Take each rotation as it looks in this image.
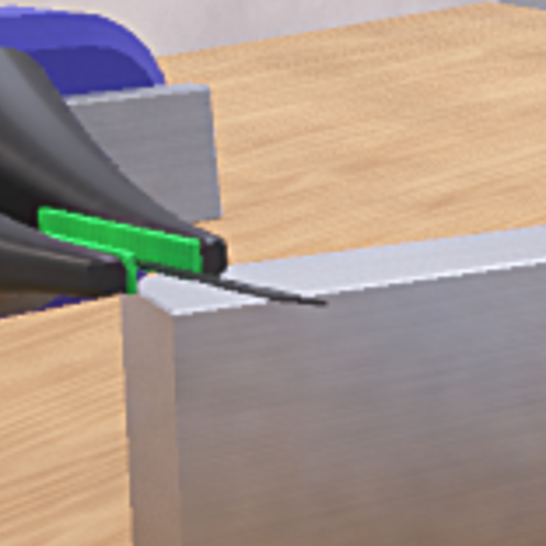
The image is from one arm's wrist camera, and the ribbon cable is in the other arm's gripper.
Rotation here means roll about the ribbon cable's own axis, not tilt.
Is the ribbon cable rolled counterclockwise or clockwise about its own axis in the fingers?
Clockwise
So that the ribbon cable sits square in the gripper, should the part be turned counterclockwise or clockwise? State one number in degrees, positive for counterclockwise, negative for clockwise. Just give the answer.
15.4
